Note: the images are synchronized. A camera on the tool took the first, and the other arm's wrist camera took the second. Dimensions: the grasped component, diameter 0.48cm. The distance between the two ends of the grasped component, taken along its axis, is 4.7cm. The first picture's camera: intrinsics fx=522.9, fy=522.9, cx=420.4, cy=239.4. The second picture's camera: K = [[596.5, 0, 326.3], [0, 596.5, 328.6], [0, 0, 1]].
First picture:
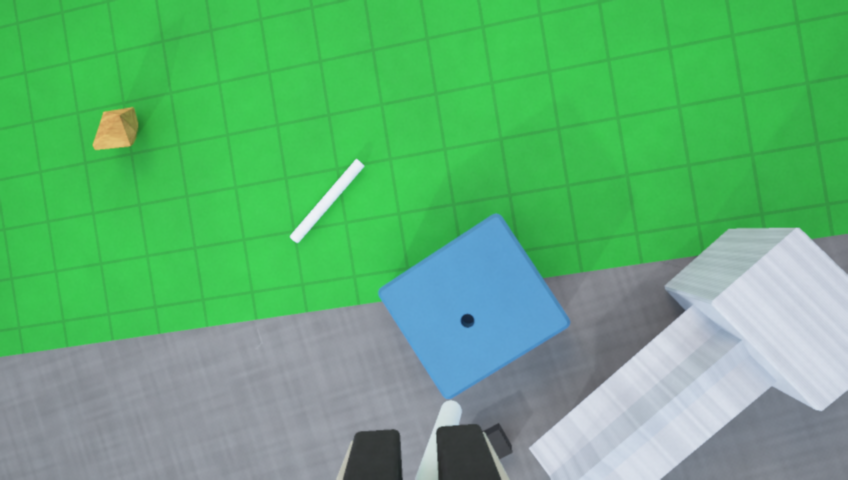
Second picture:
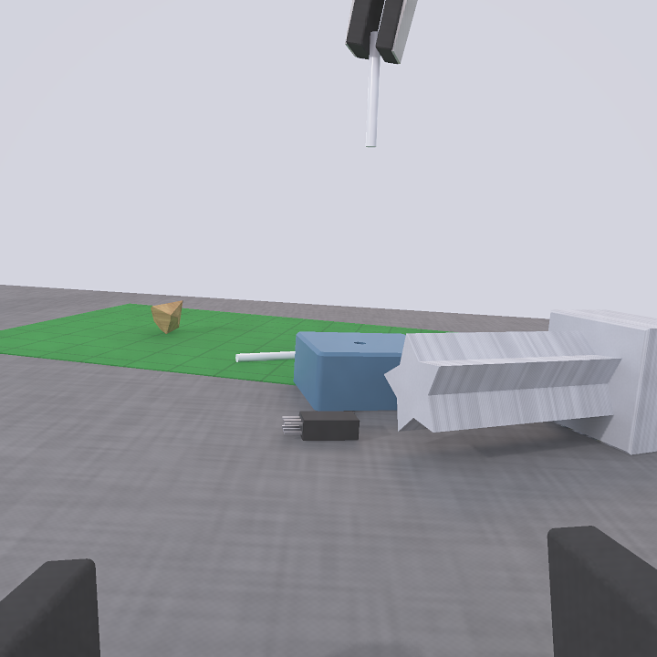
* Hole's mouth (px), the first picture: (467, 320)
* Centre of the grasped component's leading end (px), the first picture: (451, 410)
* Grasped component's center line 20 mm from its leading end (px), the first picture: (440, 445)
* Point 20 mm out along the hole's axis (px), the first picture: (465, 329)
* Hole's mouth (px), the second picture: (359, 343)
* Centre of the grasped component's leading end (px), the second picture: (370, 146)
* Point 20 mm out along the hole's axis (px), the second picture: (362, 301)
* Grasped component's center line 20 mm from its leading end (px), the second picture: (372, 99)
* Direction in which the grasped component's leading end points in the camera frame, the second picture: [-0.03, 0.99, 0.15]
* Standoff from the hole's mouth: 89.9 mm
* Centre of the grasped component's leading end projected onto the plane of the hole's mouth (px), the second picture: (356, 345)
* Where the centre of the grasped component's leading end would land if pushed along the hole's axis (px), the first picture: (467, 335)

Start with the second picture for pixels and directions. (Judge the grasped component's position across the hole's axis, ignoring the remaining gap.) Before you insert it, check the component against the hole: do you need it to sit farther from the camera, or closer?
Farther

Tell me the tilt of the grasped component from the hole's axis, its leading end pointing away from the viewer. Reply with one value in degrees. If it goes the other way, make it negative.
0

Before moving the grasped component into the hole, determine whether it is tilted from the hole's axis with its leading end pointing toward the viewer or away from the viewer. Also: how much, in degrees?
0 deg

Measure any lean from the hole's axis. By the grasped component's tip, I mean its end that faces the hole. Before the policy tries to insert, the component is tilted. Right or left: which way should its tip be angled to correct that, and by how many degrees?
Left, 2 degrees

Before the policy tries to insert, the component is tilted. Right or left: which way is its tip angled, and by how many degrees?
Right, 2 degrees

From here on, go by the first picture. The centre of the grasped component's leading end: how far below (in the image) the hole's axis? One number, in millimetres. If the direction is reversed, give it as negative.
6.0

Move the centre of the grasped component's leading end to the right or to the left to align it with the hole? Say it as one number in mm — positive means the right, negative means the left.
-0.2
